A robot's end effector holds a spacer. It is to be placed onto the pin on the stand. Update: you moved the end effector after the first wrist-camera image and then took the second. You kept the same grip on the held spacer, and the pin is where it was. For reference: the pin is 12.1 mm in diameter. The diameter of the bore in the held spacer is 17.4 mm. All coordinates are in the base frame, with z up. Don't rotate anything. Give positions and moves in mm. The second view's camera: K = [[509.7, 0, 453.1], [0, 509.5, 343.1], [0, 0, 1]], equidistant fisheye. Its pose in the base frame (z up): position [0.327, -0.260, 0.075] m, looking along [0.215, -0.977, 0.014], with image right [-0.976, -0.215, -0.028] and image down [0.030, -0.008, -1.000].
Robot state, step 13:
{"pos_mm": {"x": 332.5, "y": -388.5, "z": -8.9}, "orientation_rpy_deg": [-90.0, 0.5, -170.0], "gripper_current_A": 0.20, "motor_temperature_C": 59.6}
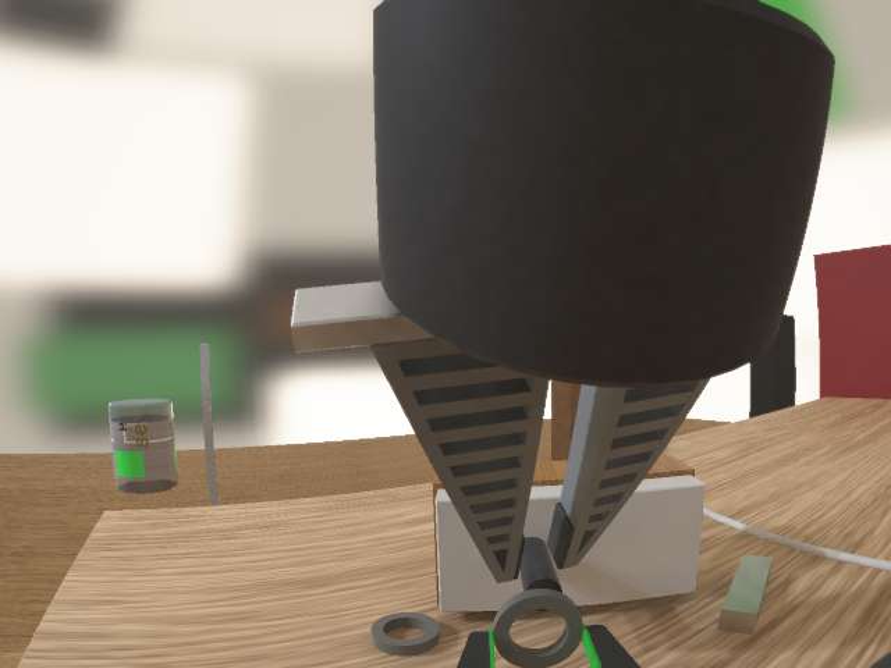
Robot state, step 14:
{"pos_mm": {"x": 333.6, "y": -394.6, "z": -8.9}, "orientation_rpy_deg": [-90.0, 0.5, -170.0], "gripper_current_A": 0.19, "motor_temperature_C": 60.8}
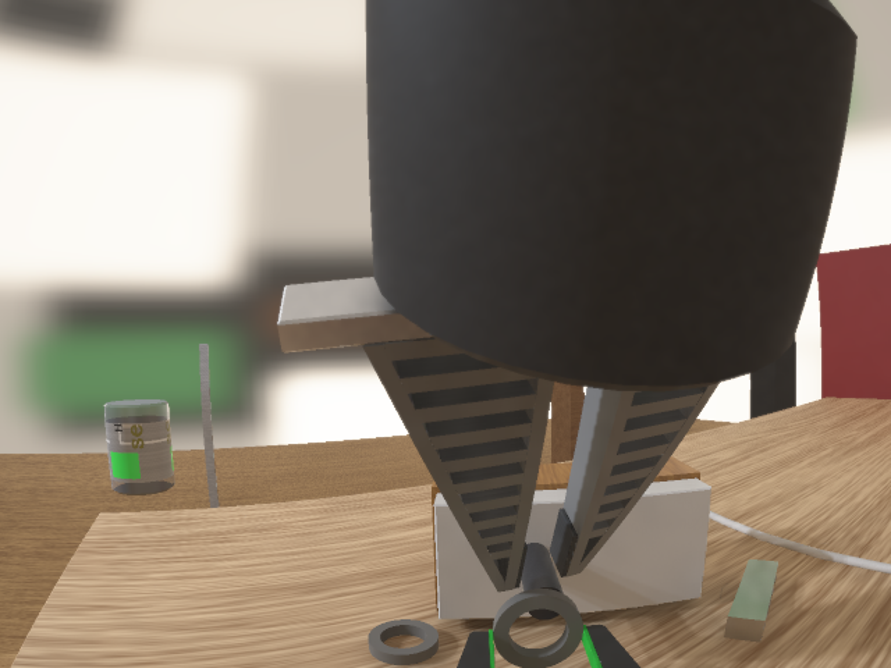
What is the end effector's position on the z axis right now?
-8.9
